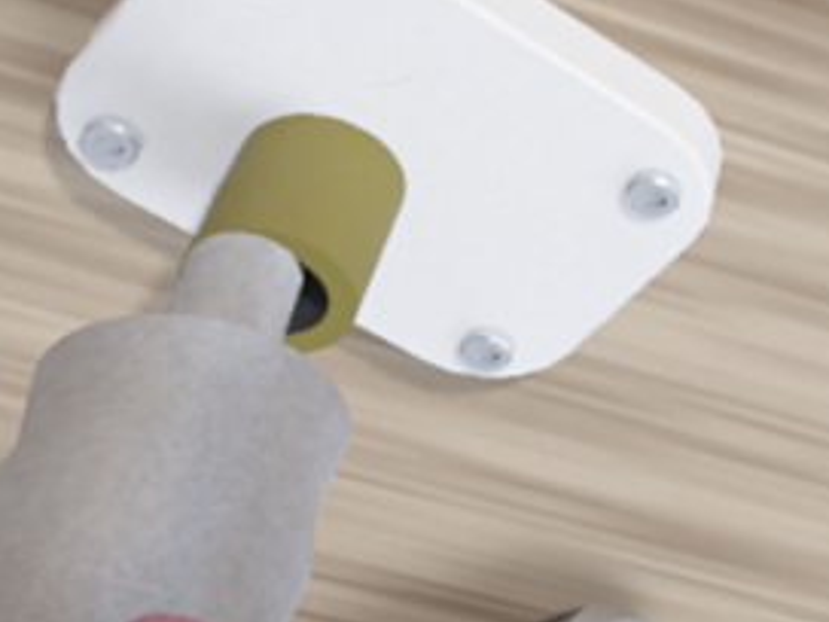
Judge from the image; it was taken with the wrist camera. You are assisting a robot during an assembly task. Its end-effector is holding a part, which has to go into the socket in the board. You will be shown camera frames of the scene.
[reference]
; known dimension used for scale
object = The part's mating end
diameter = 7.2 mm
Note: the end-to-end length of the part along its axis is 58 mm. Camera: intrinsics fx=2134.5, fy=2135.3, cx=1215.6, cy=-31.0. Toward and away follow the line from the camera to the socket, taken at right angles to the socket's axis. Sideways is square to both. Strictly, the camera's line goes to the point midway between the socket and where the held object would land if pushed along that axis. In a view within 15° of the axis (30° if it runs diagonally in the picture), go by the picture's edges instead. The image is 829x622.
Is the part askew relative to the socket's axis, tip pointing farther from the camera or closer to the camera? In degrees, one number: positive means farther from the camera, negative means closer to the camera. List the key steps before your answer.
If it were straight, the part would be seen about 48° from end-on
It's seen about 52° from end-on
Its rear end leans 52 - 48 = 4° farther from the camera, so its tip points closer to the camera
=> -4
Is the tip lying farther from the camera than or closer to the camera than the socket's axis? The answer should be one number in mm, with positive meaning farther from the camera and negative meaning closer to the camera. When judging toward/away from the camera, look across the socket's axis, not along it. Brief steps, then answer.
Tip at [245, 267], socket at [268, 293]
Gap along the axis ≈ 6.7 mm
Pushed straight in, it lands at [278, 199]
Its miss has a component of 91.7 px closer to the camera
Scale that way ≈ 10.1 px/mm
Offset = 91.7 / 10.1 = 9.1 mm
=> -9.1
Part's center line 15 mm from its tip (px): [178, 454]
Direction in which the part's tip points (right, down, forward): [-0.07, -0.66, 0.75]
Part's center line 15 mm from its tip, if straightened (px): [162, 438]
